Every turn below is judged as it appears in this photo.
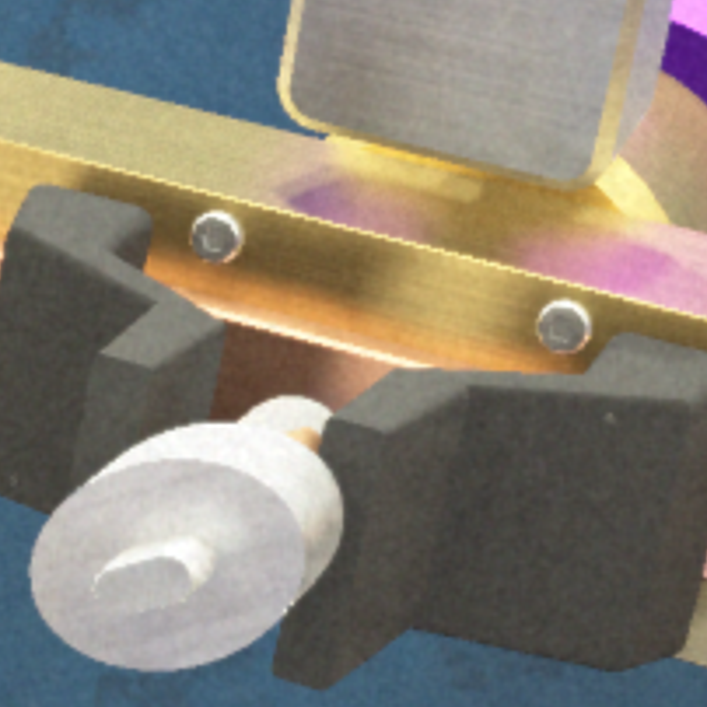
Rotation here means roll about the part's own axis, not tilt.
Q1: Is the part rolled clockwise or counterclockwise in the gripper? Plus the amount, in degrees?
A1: 32 degrees counterclockwise
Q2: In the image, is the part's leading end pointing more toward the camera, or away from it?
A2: toward
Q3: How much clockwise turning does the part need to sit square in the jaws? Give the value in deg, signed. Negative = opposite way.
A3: 32
